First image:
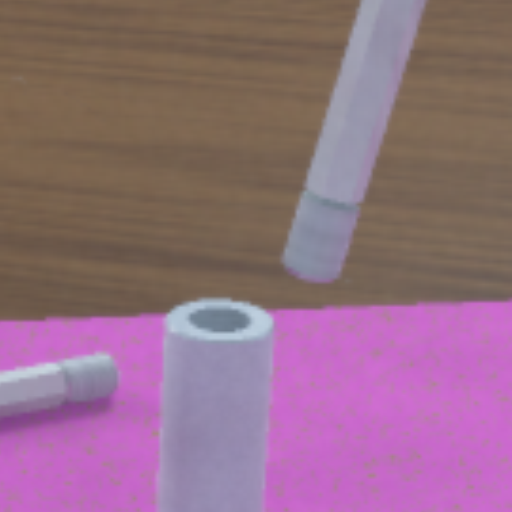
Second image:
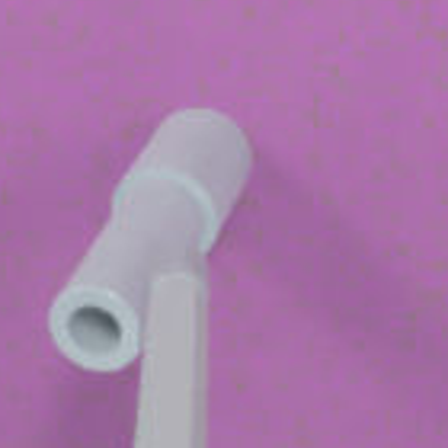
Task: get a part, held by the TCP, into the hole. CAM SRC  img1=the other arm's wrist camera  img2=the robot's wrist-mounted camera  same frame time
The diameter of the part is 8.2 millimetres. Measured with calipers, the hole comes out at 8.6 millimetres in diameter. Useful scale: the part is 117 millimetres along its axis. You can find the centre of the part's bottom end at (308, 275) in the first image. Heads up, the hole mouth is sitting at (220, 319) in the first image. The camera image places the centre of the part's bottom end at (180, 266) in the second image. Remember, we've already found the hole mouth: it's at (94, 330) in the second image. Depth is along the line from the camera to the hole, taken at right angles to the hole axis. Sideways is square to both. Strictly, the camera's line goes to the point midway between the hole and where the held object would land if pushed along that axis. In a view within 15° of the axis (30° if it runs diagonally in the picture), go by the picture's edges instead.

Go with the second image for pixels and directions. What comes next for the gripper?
Swing the part's rear end 10° to the left and 11° further from the camera, pivoting on its leading end. Shift the part 6.1 mm to the left and 18.2 mm further from the camera. Then slide it straight in.
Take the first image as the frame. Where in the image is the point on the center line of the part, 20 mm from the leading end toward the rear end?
(351, 136)
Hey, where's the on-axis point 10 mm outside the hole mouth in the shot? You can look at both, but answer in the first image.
(224, 249)
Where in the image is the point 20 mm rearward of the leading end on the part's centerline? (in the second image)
(177, 329)
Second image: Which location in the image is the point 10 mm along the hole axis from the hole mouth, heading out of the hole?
(73, 365)
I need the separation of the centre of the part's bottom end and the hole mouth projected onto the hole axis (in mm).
0.9
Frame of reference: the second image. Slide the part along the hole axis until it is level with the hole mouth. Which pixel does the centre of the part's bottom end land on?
(182, 263)
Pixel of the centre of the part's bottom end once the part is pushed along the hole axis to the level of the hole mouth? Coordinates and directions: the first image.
(307, 281)
